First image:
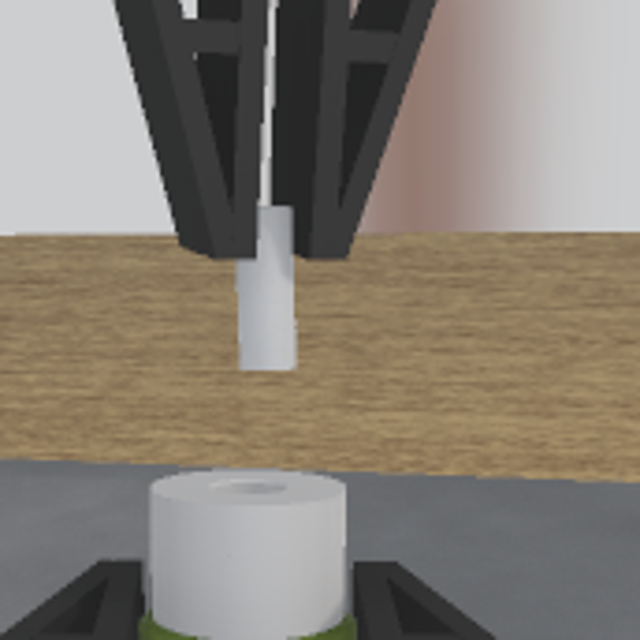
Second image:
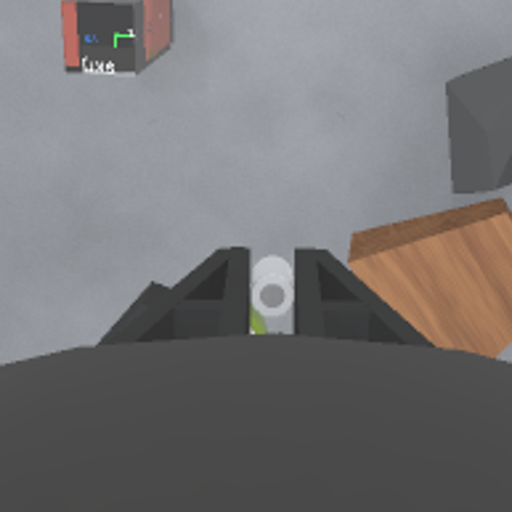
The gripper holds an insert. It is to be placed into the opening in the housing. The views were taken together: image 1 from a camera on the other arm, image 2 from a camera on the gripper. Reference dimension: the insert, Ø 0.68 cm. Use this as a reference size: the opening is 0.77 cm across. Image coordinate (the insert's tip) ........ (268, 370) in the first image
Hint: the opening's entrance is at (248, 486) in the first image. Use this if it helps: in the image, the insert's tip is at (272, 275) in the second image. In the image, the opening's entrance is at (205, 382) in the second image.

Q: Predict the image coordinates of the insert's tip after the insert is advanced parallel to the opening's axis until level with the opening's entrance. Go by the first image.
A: (267, 446)
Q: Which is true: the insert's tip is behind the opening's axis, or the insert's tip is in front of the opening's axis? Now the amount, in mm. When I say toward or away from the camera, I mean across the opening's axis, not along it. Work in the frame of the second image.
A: 24.5 mm in front
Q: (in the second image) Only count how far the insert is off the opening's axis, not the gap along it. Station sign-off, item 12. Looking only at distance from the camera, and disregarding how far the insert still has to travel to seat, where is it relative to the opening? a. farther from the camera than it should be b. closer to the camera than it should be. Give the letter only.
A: b
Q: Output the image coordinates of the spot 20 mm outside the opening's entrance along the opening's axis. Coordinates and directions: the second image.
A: (197, 426)
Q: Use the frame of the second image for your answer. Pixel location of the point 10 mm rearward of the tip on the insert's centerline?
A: (272, 285)
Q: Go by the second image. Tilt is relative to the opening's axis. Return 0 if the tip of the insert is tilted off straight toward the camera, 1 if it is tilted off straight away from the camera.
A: 1
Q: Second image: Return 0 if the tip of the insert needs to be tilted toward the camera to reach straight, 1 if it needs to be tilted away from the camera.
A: 0
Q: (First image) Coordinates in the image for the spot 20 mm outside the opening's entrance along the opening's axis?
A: (248, 289)
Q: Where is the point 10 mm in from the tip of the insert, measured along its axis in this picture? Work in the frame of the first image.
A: (265, 285)
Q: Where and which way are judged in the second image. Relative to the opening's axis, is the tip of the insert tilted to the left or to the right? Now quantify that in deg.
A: 1 degree right
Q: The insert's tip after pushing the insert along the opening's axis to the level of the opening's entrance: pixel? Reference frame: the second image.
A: (272, 262)
